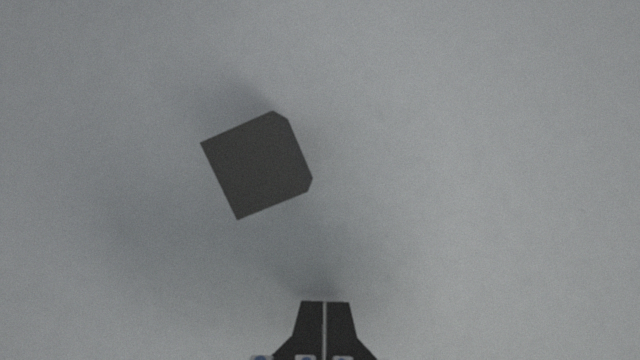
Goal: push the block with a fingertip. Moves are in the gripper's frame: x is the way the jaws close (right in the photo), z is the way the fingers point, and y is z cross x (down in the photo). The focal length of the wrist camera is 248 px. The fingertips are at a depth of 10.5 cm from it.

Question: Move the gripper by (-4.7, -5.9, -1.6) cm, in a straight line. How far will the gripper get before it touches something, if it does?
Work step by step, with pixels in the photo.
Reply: Path of the gripper's tip: (324, 308) to (142, 216)
Height above the table: 0.6 cm to 4.1 cm
Nothing is in the way.
Answer: All the way
